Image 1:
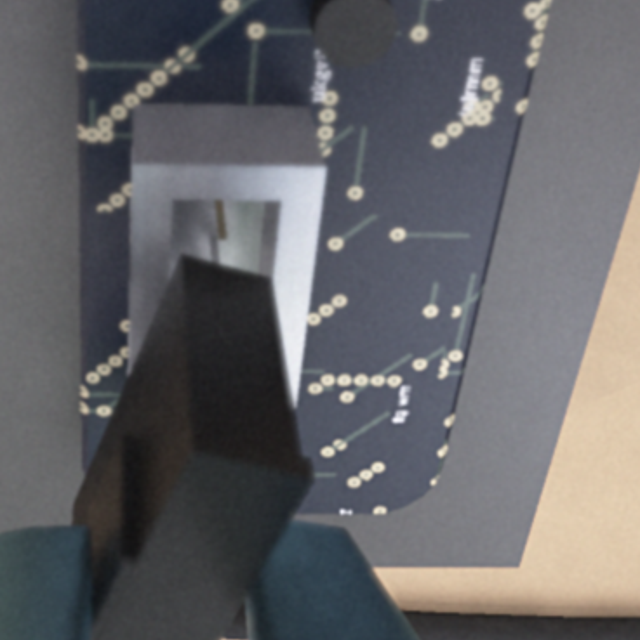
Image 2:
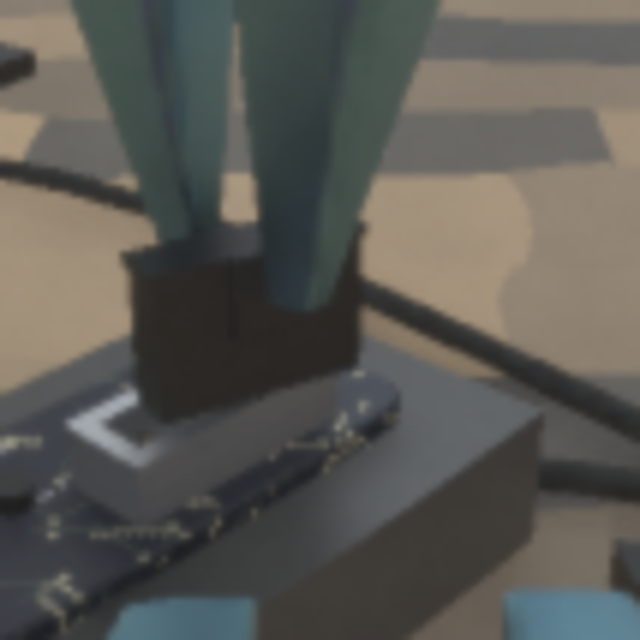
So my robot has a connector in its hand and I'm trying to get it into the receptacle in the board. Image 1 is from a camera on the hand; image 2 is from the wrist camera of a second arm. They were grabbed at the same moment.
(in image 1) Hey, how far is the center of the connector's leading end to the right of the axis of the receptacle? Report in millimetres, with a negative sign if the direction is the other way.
-5
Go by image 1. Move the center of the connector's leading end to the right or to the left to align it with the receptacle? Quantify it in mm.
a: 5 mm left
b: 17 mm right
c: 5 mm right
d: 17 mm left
c
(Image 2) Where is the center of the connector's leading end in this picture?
x=250, y=384
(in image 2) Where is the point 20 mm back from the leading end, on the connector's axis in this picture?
x=246, y=263
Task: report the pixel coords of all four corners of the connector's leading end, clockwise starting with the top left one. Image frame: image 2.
x=136, y=399, x=331, y=343, x=360, y=367, x=161, y=427
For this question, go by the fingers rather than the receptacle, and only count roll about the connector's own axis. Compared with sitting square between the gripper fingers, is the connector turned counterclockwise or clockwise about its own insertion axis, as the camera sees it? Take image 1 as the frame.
Clockwise
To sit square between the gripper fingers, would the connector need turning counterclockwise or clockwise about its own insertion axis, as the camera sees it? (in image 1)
Counterclockwise
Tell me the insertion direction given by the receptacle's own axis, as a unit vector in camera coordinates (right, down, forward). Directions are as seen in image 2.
[-0.01, 0.92, 0.38]
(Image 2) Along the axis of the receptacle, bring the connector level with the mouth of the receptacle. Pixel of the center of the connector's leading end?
x=250, y=387
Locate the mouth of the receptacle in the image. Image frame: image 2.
x=204, y=390
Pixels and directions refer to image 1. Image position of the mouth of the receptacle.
x=216, y=351
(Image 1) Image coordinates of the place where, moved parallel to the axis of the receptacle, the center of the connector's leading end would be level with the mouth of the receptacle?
x=165, y=391
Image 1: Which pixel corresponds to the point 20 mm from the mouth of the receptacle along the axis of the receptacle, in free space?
x=232, y=523
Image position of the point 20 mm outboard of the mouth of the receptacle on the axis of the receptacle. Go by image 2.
x=198, y=269
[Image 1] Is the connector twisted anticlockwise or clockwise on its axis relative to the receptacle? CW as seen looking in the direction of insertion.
Clockwise
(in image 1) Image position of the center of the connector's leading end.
x=165, y=396
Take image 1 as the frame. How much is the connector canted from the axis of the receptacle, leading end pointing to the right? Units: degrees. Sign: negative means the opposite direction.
0
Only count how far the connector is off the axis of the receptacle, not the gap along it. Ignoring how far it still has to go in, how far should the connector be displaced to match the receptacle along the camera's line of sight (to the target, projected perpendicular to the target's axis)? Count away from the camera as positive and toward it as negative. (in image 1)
-5 mm
